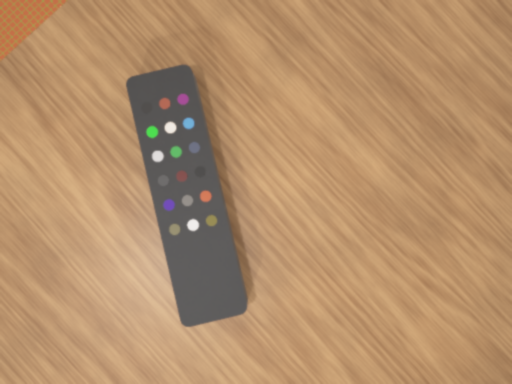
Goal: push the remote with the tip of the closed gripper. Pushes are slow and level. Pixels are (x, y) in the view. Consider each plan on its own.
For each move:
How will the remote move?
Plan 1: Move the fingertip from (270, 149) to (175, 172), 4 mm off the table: It slides, and turns counterclockwise by about 25° (seen from above).
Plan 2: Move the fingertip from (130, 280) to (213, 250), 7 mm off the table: It slides, and turns counterclockwise by about 30° (seen from above).
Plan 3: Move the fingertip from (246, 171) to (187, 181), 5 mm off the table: It slides, and turns counterclockwise by about 20° (seen from above).
